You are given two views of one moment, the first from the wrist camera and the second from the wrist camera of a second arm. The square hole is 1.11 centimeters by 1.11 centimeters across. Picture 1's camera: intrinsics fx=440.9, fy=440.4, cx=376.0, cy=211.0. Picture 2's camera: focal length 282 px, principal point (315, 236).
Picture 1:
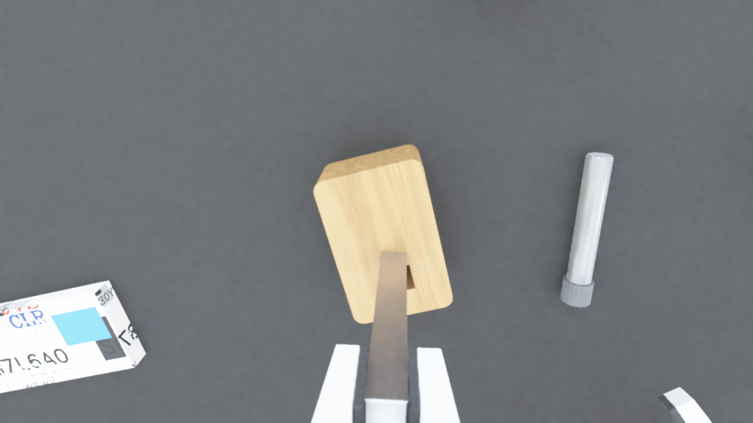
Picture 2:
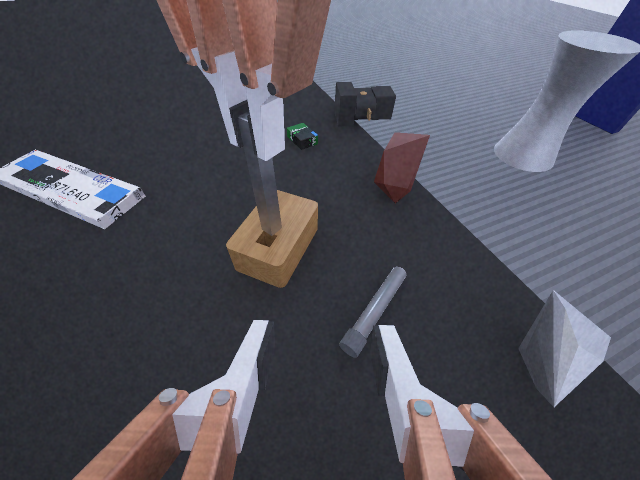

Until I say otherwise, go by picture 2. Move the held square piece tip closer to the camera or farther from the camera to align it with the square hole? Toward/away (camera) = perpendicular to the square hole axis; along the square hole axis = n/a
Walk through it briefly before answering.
Picture 2: tip at (272, 229), square hole at (266, 238)
Picture 1: tip at (393, 262), square hole at (399, 279)
Let g be the gap along the axis, d the offset away from picture 2's camera, and s the offset to the right in picture 2
s ≈ 4.9 mm
In picture 2 it looks 6.0 mm out along the axis: 0.65 g + 0.76 d - 0.01 s = 6.0
In picture 1 it looks -6.8 mm out along the axis: 0.49 g - 0.59 d - 0.65 s = -6.8
Solving: g = 1.1 mm, d = 7.0 mm
Answer: Closer
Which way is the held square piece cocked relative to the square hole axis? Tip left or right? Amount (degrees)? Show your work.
Tip at (272, 229)
50 mm back along its center line: (261, 168)
If it were straight, that would be at (262, 170)
The difference has a component of 0.8 px left
At about 1.79 px/mm, that's 0.8 / 1.79 = 0.4 mm
Its rear end leans asin(0.4 / 50) = 0° that way
Answer: 0°
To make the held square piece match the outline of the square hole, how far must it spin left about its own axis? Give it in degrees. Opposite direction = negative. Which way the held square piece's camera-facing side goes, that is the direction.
-15
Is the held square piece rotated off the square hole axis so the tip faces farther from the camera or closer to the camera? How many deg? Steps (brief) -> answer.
Tip at (272, 229)
50 mm back along its center line: (261, 168)
If it were straight, that would be at (262, 170)
The difference has a component of 1.9 px farther from the camera
At about 1.08 px/mm, that's 1.9 / 1.08 = 1.8 mm
Its rear end leans asin(1.8 / 50) = 2° that way, so its tip points closer to the camera
Answer: 2° closer
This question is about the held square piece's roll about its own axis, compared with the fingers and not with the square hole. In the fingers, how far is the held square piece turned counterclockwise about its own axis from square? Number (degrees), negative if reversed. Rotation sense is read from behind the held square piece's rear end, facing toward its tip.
0
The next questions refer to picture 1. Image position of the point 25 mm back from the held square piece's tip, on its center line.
(391, 294)
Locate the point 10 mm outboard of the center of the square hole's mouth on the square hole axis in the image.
(399, 292)
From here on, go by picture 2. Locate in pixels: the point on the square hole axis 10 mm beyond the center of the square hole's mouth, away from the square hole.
(264, 229)
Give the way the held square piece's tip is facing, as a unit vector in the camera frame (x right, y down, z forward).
[0.01, 0.67, 0.75]
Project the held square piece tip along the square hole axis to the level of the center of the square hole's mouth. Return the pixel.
(272, 230)
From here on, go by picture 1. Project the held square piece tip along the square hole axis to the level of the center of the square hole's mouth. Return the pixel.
(393, 261)
